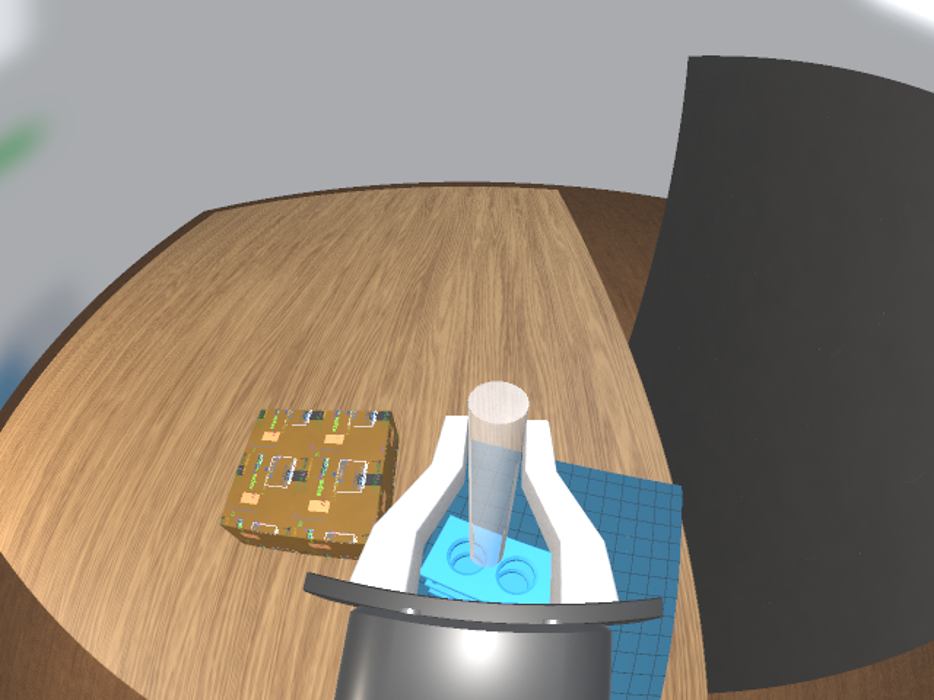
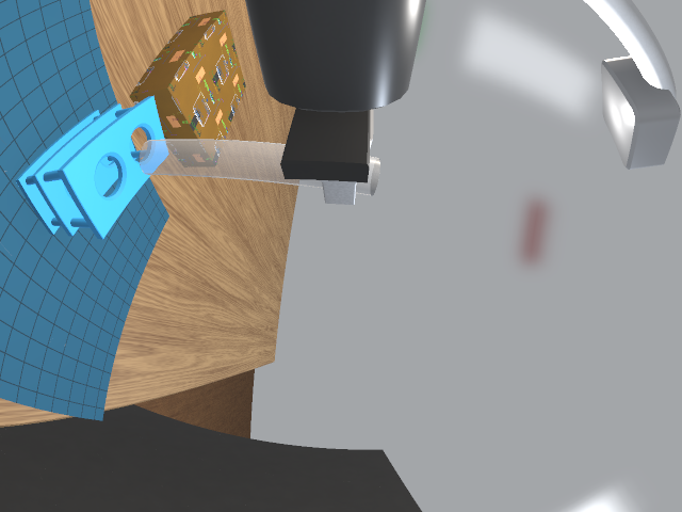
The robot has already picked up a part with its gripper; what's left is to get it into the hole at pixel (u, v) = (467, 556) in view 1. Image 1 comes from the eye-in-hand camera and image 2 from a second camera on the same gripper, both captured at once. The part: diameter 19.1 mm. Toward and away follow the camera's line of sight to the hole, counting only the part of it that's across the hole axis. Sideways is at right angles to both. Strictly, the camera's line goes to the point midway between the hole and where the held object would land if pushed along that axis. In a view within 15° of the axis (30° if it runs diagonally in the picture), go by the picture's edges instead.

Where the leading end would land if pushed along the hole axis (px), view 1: (486, 558)
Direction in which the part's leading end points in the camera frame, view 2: [-0.99, -0.12, -0.12]
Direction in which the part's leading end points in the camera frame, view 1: [0.01, 0.79, 0.61]
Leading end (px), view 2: (148, 157)
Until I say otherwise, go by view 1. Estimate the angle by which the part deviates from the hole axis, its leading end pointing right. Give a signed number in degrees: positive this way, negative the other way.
-1
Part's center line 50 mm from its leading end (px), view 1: (490, 512)
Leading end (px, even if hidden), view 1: (486, 553)
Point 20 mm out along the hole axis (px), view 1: (466, 545)
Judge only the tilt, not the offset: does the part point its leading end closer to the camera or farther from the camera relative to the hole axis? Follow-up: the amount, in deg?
Closer, 5°
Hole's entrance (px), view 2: (143, 144)
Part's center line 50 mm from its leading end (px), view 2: (229, 159)
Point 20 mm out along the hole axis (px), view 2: (169, 141)
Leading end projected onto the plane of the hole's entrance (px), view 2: (134, 158)
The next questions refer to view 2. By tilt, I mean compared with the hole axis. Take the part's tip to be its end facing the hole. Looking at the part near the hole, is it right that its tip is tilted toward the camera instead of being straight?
Yes
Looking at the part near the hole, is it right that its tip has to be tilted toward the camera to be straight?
No
